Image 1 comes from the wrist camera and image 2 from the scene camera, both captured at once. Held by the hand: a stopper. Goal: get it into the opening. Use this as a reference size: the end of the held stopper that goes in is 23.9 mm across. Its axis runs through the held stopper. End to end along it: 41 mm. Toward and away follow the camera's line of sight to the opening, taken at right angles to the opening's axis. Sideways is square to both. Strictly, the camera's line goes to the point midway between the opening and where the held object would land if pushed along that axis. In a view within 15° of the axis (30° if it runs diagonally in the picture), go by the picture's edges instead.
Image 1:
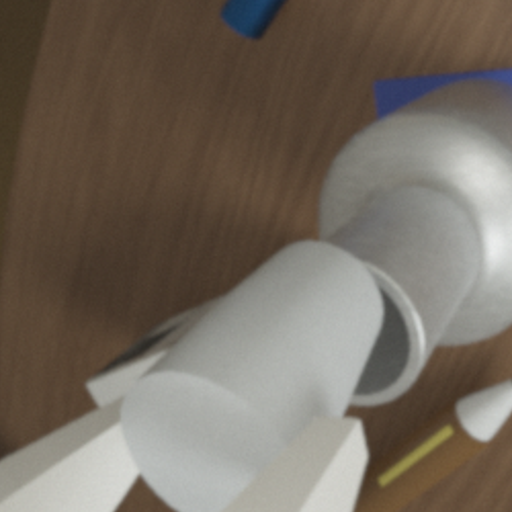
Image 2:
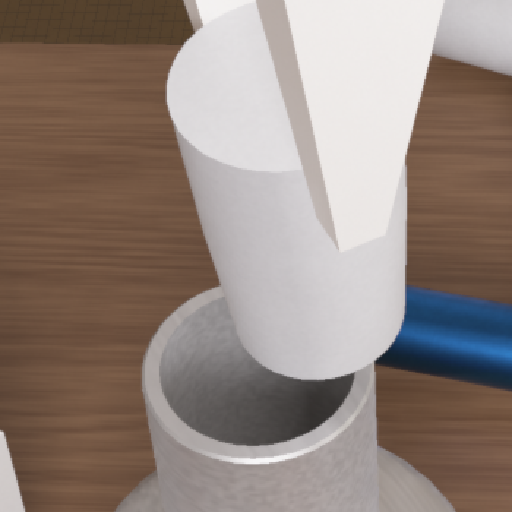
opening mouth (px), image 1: (344, 334)
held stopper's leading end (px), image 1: (322, 300)
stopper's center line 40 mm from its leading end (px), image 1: (212, 453)
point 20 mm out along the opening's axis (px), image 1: (297, 392)
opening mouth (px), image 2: (257, 365)
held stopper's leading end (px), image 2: (319, 308)
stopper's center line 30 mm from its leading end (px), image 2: (294, 150)
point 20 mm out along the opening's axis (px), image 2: (246, 260)
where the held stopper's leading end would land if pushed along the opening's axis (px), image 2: (321, 338)
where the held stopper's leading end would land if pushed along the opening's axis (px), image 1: (335, 286)
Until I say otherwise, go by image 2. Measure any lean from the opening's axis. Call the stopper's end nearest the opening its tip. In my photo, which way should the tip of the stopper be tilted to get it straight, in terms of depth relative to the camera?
Toward the camera
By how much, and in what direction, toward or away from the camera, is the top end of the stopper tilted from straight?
3° toward the camera
